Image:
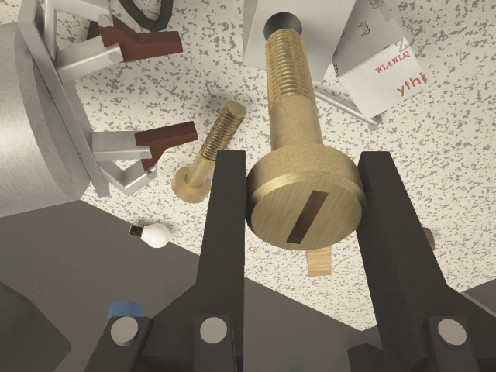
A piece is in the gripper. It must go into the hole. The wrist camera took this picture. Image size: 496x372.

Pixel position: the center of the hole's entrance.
(282, 31)

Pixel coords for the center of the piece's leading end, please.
(284, 46)

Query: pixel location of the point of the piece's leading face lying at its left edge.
(266, 49)

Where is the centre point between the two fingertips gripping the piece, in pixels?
(299, 176)

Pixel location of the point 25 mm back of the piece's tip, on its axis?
(288, 79)

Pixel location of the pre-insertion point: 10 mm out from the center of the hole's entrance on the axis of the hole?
(284, 42)

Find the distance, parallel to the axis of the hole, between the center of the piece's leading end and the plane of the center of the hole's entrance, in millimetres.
13.5 mm

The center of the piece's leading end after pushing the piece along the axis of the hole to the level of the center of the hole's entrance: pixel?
(282, 31)

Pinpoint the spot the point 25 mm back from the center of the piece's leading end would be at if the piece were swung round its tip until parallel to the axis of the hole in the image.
(288, 80)

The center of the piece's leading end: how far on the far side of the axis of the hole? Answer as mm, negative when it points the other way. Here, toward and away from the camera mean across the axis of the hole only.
0.1
